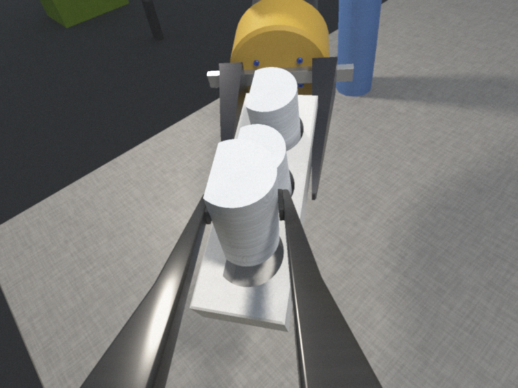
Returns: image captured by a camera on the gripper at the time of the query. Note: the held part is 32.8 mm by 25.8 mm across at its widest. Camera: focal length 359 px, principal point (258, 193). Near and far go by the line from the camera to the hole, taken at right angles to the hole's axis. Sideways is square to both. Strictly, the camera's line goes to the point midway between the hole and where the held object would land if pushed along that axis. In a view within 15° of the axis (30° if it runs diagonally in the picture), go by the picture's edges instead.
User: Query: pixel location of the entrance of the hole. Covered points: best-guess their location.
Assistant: (249, 252)
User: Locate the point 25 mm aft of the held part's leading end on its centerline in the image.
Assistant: (243, 213)
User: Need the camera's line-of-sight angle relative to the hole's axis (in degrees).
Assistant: 22
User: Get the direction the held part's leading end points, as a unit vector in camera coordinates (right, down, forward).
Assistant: [0.06, 0.53, 0.84]
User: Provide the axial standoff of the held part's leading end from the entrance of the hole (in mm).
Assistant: 7.9
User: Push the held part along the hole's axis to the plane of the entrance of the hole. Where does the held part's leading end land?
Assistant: (250, 242)
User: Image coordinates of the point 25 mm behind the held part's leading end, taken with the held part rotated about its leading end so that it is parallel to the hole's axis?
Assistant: (239, 217)
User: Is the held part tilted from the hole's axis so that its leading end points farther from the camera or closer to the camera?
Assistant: closer
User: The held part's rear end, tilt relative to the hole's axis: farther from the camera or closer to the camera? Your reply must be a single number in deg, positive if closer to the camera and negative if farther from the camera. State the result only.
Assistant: -2
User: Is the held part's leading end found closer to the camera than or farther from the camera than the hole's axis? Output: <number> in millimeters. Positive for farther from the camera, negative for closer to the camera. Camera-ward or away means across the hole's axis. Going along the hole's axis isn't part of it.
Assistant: 4.9
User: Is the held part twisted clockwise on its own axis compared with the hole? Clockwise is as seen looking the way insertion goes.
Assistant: no
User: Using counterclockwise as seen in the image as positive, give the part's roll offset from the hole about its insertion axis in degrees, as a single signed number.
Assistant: 2
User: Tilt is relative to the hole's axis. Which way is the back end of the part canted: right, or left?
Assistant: It's canted right.
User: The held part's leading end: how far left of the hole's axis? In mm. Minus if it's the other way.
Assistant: -3.2
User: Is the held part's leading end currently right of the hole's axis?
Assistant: yes
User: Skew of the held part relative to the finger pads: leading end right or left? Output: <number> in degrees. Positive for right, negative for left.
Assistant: 0
